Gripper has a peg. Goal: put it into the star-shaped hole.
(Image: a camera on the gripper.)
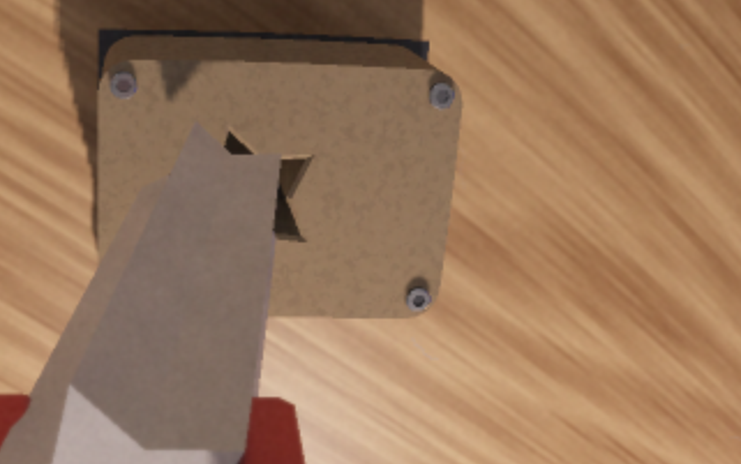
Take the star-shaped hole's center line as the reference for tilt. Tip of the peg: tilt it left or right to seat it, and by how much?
Left by 9°
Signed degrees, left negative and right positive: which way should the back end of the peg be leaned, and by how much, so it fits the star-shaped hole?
+9°
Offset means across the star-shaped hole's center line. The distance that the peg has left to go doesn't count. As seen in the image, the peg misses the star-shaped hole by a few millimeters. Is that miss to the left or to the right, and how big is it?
To the left, 6.1 mm
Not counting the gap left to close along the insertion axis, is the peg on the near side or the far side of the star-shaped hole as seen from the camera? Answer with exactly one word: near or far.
near
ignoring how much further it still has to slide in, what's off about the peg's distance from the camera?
it's too close
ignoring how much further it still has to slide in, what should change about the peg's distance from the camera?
make it farther
